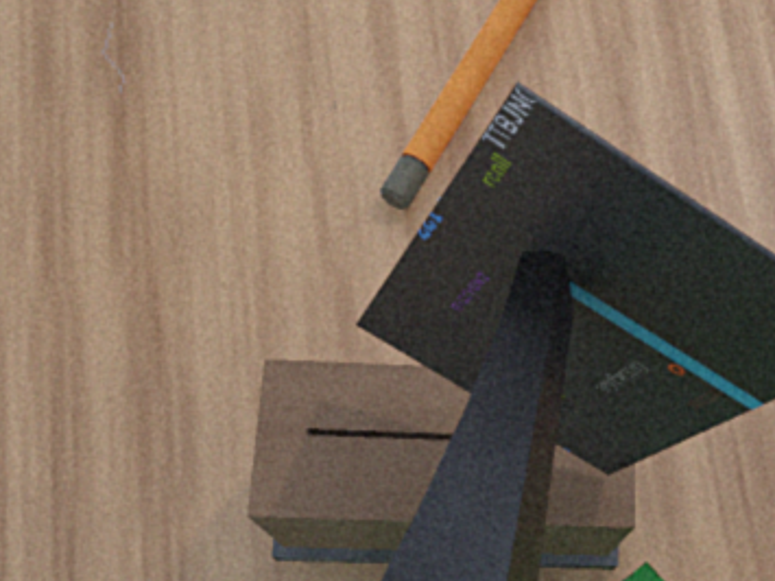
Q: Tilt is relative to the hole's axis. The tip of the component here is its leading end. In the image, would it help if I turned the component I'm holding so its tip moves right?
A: Yes
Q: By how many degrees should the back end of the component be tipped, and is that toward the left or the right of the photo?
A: 17°, toward the left.
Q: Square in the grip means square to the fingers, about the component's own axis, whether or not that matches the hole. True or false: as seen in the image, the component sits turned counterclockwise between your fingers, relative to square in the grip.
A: False
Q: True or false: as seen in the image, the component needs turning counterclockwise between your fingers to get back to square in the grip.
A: True
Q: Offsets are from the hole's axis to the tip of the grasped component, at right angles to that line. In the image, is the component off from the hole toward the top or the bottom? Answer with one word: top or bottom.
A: top
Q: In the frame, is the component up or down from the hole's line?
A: It's up from the line in the frame.
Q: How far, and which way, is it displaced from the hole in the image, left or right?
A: 6 mm right
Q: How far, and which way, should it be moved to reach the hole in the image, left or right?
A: 6 mm left
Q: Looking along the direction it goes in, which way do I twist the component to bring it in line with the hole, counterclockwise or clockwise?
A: Twist it 25° counterclockwise.
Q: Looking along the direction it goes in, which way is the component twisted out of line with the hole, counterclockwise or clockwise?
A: It's twisted 25° clockwise out of line.
